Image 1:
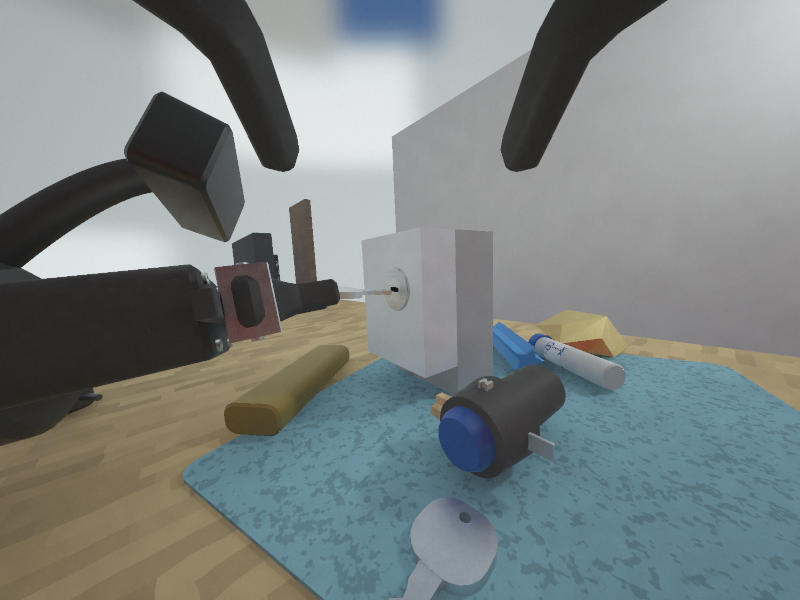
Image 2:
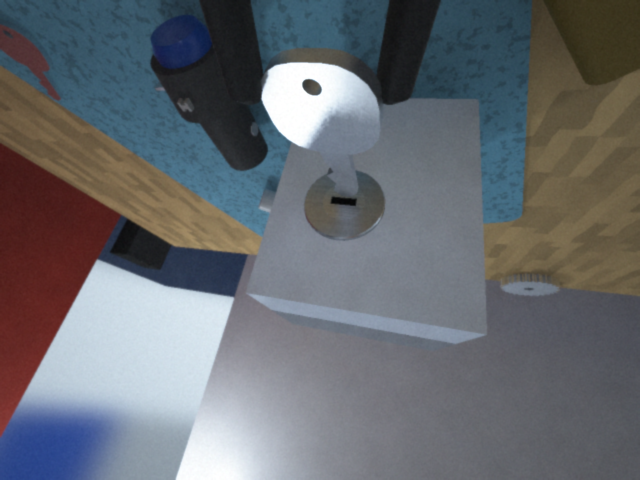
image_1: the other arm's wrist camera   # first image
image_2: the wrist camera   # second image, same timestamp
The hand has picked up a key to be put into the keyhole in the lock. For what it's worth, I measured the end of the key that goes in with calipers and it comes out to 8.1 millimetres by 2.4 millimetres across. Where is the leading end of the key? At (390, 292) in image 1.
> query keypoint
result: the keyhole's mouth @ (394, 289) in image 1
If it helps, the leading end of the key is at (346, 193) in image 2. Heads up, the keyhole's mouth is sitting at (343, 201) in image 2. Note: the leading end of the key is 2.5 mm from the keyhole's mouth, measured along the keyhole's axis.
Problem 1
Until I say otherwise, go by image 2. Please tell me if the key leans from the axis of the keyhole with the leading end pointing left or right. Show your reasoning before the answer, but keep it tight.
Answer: Leading end at (346, 193)
30 mm back along its center line: (328, 130)
If it were straight, that would be at (339, 119)
The difference has a component of 11.5 px left
At about 4.36 px/mm, that's 11.5 / 4.36 = 2.6 mm
Its back end leans asin(2.6 / 30) = 5° that way, so its leading end points right
=> right

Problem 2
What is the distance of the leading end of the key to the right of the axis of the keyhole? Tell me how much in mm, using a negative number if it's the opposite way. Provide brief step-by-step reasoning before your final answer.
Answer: Leading end at (346, 193), keyhole at (343, 201)
Gap along the axis ≈ 2.5 mm
Pushed straight in, it lands at (346, 197)
Its miss has a component of 3.7 px right
Scale that way ≈ 3.0 px/mm
Offset = 3.7 / 3.0 = 1.2 mm
=> 1.2

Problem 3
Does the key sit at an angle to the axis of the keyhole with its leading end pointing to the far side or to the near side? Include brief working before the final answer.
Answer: If it were straight, the key would be seen about 34° from end-on
It's seen about 30° from end-on
Its back end leans 34 - 30 = 4° to the near side, so its leading end points to the far side
=> far side

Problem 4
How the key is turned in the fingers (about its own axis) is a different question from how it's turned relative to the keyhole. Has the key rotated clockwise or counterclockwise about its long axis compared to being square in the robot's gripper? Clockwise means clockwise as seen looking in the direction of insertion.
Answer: clockwise

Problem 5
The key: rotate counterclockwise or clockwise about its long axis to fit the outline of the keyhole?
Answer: counterclockwise

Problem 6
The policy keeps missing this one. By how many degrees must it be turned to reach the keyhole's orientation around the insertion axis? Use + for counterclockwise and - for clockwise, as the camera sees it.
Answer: 6°

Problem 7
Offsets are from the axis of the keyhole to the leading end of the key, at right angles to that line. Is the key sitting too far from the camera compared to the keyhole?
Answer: Yes

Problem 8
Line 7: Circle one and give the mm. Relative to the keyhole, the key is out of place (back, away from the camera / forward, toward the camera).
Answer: Back, away from the camera, 1.4 mm

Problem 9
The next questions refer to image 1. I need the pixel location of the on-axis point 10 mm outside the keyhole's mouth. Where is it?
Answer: (381, 290)

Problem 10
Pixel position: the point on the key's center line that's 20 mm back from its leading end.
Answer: (363, 292)

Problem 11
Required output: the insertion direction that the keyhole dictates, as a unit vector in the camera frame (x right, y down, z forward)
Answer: [0.81, -0.11, 0.58]

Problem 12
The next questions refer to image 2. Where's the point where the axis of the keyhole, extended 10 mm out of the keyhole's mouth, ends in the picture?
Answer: (341, 183)

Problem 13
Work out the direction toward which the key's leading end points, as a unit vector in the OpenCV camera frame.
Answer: [0.22, 0.33, 0.92]

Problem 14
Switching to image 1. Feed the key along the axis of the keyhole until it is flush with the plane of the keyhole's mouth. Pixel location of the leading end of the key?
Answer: (393, 291)

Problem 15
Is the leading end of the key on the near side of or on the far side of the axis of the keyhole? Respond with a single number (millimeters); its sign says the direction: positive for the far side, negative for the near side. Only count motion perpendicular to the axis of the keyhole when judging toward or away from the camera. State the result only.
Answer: 1.0

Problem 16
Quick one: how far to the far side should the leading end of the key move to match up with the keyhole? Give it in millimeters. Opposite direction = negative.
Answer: -1.0
